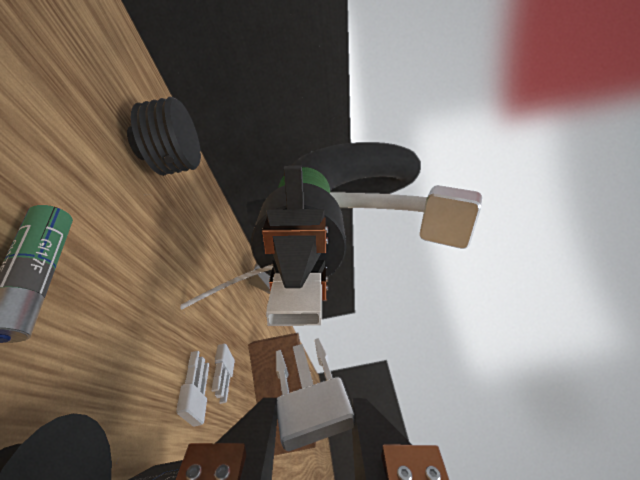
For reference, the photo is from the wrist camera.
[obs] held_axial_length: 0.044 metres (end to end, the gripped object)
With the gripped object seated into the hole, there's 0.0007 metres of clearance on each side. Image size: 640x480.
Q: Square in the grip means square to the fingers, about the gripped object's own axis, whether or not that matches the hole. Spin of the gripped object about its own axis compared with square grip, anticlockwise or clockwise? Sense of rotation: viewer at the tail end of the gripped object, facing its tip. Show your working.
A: Across its tip, its midline runs from x=276, y=355 to x=319, y=342
Square in the fingers, that would run from x=276, y=352 to x=320, y=345
So it's rolled about 11° anticlockwise
Answer: Anticlockwise
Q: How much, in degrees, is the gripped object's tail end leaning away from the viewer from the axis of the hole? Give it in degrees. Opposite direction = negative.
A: -3
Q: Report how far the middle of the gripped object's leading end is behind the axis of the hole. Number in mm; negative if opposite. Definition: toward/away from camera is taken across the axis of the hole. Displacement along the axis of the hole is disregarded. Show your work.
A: Tip at x=298, y=348, hole at x=293, y=319
Gap along the axis ≈ 11.4 mm
Pushed straight in, it lands at x=299, y=332
Its miss has a component of 12.4 px away from the viewer
Scale that way ≈ 1.46 px/mm
Offset = 12.4 / 1.46 = 8.5 mm
Answer: 8.5
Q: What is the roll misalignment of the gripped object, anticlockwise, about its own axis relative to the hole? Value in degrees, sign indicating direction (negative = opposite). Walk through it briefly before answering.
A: Across its tip, its midline runs from x=276, y=355 to x=319, y=342
Matched to the hole, that would run from x=276, y=353 to x=320, y=344
So it's rolled about 9° anticlockwise
Answer: 9
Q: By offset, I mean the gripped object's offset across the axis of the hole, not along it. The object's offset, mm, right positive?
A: 3.8 mm
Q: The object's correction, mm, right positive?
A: -3.8 mm
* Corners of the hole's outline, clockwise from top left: x=268, y=314, x=318, y=313, x=319, y=324, x=269, y=324
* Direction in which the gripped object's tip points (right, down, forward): [-0.24, -0.41, 0.88]
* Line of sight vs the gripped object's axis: 45°
